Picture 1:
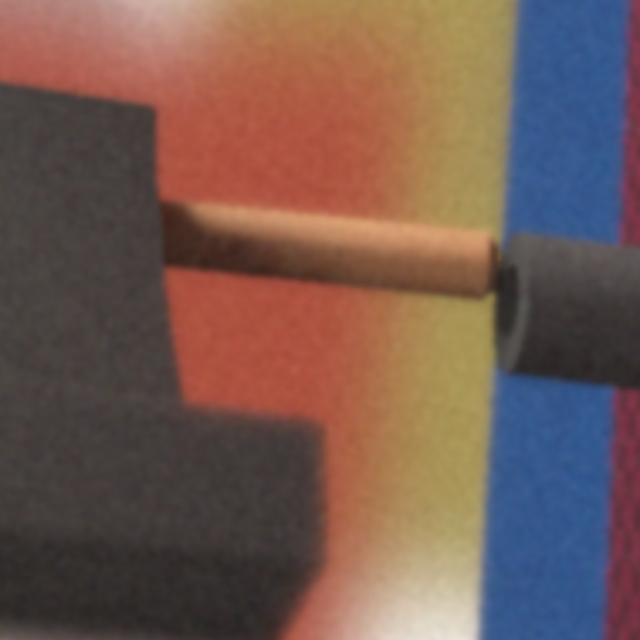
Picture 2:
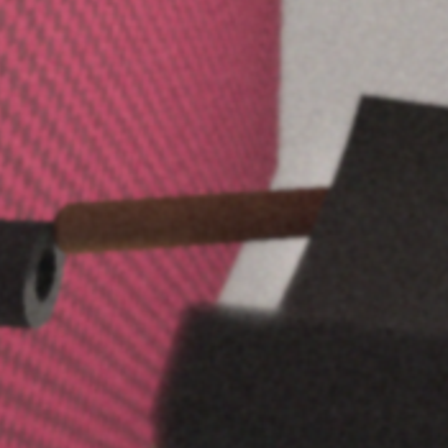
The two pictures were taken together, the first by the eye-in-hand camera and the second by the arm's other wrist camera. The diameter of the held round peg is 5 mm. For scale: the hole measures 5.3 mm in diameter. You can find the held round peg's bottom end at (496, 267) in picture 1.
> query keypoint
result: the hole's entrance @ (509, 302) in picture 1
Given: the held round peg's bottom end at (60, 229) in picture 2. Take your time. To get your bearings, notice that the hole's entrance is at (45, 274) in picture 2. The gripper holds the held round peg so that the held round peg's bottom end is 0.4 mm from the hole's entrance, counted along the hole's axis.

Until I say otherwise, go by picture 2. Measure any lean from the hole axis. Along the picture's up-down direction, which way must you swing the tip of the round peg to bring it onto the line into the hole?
Upward
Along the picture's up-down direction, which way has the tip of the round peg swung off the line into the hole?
Downward
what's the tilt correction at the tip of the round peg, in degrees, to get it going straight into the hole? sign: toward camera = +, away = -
+4°
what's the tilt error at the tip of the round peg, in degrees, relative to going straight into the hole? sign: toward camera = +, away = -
-4°
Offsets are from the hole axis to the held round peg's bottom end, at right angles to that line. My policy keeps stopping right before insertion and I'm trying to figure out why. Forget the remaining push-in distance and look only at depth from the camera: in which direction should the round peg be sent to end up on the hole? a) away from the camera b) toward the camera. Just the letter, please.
b
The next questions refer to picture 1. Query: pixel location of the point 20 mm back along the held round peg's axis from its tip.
(225, 239)
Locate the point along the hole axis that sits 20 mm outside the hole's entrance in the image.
(230, 267)
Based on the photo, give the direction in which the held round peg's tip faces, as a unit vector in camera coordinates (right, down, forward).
[0.99, 0.09, -0.04]
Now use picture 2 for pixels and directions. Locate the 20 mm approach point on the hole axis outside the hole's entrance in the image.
(263, 283)
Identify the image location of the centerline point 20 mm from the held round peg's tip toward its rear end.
(272, 214)
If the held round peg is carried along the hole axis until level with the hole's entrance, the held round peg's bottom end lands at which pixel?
(55, 229)
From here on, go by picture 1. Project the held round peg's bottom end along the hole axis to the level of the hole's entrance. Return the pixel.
(501, 268)
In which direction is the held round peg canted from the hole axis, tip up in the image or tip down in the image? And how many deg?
up, 1 degree
